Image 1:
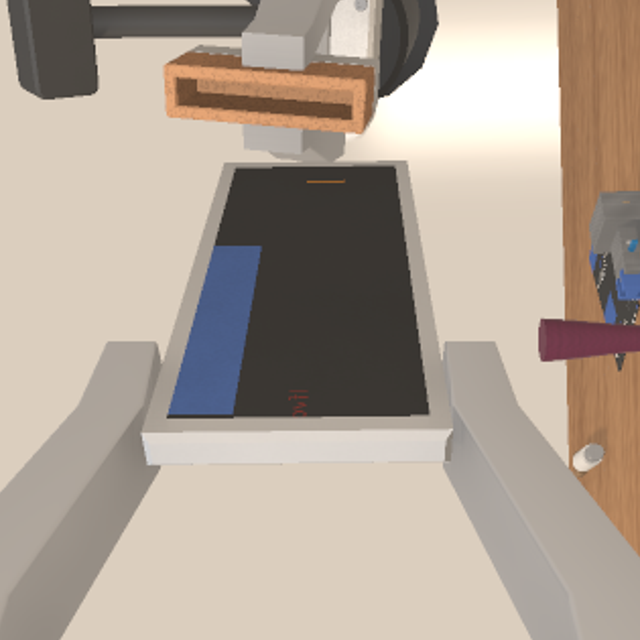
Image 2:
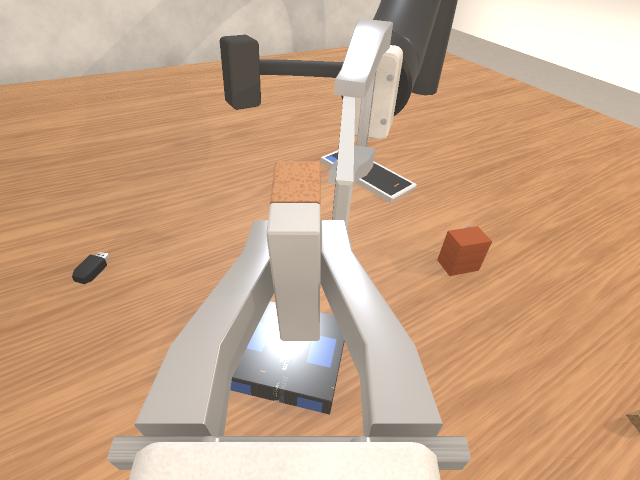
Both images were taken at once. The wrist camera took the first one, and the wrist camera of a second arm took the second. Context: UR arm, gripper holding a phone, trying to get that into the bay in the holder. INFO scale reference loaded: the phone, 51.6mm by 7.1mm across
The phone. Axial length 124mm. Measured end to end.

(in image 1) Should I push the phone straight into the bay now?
No. Tilt the phone's rear end 9 deg left and 5 deg up in the image, pivoting on its tip. Turn it 3 deg clockwise, as seen from its rear end. Move the phone 0.018 m left and 0.017 m up in the image. Then guide it straight in.
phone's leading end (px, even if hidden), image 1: (316, 172)
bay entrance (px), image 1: (263, 99)
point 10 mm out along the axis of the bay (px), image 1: (255, 107)
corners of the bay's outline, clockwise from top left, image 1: (175, 77), (353, 92), (351, 120), (177, 105)
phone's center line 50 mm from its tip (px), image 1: (311, 250)
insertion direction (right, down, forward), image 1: [0.15, -0.51, 0.85]
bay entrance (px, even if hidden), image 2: (300, 224)
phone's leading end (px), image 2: (339, 233)
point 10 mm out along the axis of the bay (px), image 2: (301, 206)
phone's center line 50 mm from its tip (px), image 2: (342, 177)
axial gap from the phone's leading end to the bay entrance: 0.013 m
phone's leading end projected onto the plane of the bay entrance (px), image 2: (340, 255)
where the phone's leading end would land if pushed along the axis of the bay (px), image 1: (323, 159)

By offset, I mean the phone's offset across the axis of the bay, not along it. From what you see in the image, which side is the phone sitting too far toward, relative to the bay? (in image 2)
The right

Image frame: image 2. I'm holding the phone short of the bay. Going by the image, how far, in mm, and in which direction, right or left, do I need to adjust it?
16 mm, left
